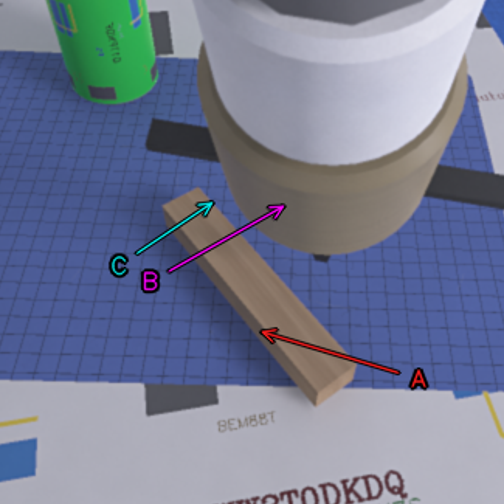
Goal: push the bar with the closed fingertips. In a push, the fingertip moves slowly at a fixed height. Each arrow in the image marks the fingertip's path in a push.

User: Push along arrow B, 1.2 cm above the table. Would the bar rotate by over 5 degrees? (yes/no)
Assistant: yes
